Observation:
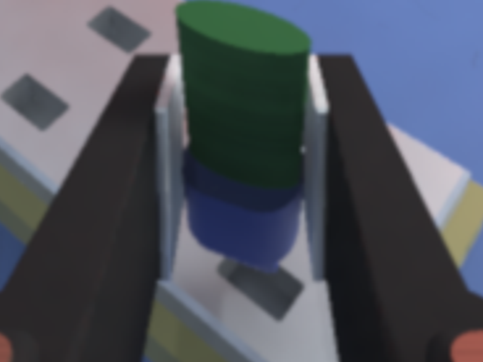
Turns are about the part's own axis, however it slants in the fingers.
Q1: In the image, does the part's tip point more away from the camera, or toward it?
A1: Away
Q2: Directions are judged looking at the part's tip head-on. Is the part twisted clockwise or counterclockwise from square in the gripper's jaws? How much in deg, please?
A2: Counterclockwise, 20°
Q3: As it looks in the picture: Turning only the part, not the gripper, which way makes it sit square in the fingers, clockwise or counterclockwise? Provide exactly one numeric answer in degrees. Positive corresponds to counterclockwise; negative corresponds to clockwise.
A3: 20
